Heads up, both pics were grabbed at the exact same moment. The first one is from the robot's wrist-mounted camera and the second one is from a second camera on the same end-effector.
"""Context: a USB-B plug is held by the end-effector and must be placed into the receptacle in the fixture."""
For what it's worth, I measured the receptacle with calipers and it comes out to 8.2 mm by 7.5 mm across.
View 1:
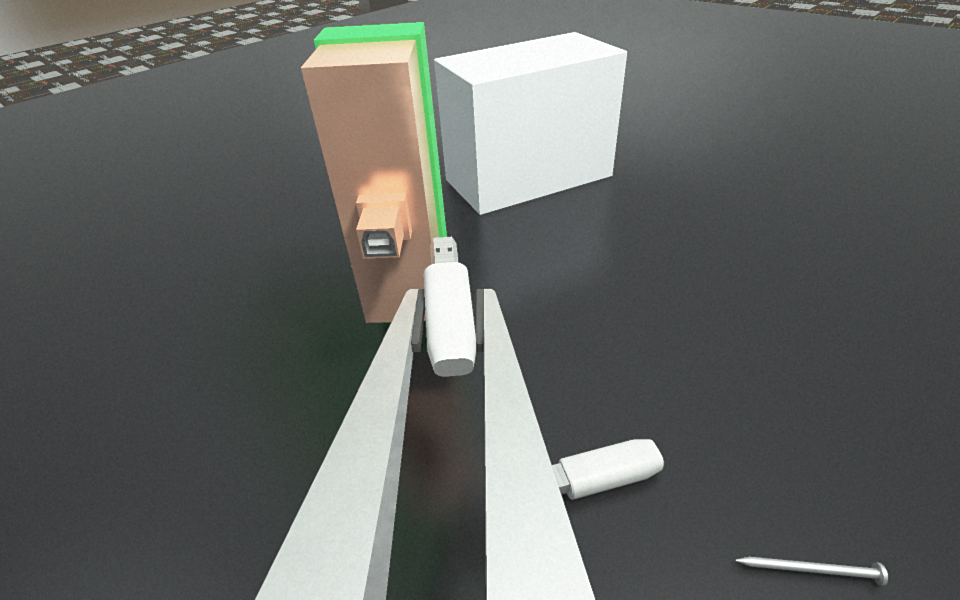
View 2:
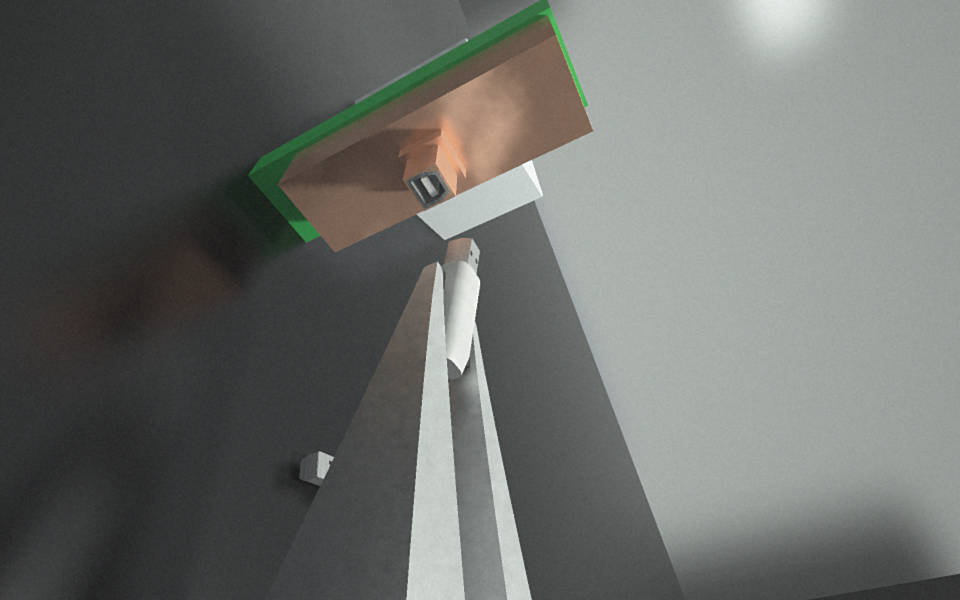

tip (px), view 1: (443, 245)
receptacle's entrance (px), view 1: (378, 243)
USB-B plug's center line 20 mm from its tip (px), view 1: (447, 294)
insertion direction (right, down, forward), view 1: [0.00, -0.64, 0.77]
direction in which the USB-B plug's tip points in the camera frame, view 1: [-0.10, -0.76, 0.64]
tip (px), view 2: (465, 247)
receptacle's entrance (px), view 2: (429, 188)
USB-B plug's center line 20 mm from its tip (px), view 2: (456, 295)
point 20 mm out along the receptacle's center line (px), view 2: (423, 225)
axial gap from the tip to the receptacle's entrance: 3.6 mm
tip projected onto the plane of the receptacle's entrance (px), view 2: (465, 240)
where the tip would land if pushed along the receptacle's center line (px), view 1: (443, 238)
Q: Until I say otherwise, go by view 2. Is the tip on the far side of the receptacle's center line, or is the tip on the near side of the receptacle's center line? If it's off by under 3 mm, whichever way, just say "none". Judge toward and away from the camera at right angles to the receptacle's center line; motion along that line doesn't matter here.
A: far side
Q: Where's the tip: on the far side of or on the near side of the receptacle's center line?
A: far side
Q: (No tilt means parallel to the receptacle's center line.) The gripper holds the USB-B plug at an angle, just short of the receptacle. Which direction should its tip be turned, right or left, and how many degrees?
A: Left, 5.1 degrees
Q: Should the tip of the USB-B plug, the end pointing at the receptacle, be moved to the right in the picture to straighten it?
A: No
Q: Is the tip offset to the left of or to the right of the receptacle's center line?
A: right
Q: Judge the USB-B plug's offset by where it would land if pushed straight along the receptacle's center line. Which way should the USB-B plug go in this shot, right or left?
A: It should go left.
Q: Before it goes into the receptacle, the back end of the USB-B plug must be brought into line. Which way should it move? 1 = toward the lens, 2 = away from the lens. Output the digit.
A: 1
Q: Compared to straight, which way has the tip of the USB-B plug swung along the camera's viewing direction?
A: Toward the camera
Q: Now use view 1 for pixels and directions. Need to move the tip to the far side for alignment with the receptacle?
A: yes
